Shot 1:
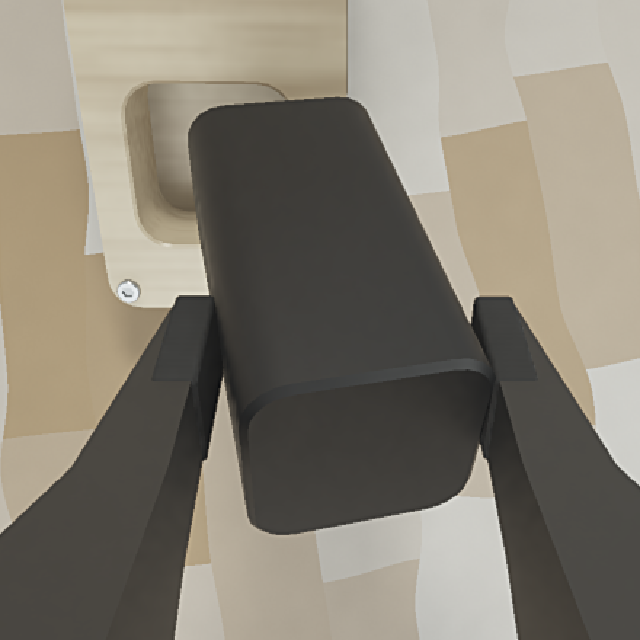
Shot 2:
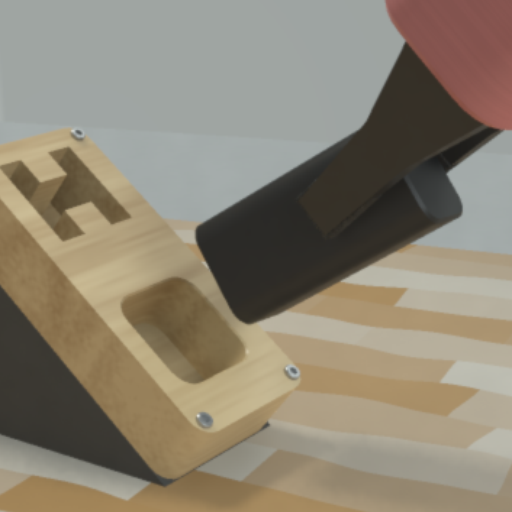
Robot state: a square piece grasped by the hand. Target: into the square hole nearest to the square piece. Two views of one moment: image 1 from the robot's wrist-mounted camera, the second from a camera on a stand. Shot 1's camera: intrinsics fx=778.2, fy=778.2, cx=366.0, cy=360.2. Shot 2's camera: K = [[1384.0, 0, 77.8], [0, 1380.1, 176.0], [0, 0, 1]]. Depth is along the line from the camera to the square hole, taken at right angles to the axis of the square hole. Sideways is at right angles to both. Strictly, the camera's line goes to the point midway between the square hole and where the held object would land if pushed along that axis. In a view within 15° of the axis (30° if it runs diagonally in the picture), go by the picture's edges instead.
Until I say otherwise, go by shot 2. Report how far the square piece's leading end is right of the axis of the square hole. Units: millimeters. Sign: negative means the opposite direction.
2.5
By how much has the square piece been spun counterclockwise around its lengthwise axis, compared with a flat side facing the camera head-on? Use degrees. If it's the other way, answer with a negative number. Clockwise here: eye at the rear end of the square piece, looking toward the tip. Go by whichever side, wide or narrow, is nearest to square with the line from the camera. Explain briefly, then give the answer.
Across its tip, its midline runs from (213, 225) to (261, 317)
Square to the camera, that would run from (211, 226) to (263, 316)
So it's rolled about 6° clockwise
Final answer: -6
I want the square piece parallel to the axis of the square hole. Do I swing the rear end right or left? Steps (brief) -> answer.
Tip at (237, 271)
50 mm back along its center line: (346, 209)
If it were straight, that would be at (306, 180)
The difference has a component of 49.6 px right
At about 2.83 px/mm, that's 49.6 / 2.83 = 17.5 mm
Its rear end leans asin(17.5 / 50) = 20° that way, so its tip points left
Final answer: Left
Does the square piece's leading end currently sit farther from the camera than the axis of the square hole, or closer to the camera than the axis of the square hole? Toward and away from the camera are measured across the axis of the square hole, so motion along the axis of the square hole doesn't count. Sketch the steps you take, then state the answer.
Shot 2: tip at (237, 271), square hole at (185, 328)
Shot 1: tip at (281, 179), square hole at (212, 169)
Let g be the gap along the axis, d the offset away from shot 2's camera, and s the offset to the right in shot 2
s ≈ 2.5 mm
In shot 2 it looks 29.0 mm out along the axis: 0.78 g + 0.62 d = 29.0
In shot 1 it looks -5.7 mm out along the axis: 0.32 g - 0.71 d + 0.63 s = -5.7
Solving: g = 21.4 mm, d = 19.9 mm
Final answer: Farther
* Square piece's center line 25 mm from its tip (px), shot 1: (302, 245)
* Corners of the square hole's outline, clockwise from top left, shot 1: (119, 83), (291, 85), (296, 245), (141, 245)
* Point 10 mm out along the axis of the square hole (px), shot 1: (206, 180)
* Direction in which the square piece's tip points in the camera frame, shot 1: [-0.25, -0.72, 0.65]
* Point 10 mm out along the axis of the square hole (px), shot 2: (198, 311)
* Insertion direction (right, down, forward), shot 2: [-0.43, 0.69, 0.59]
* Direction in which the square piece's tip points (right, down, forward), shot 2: [-0.73, 0.48, 0.49]
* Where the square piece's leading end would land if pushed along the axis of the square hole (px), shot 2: (209, 307)
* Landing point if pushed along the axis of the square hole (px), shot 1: (287, 155)
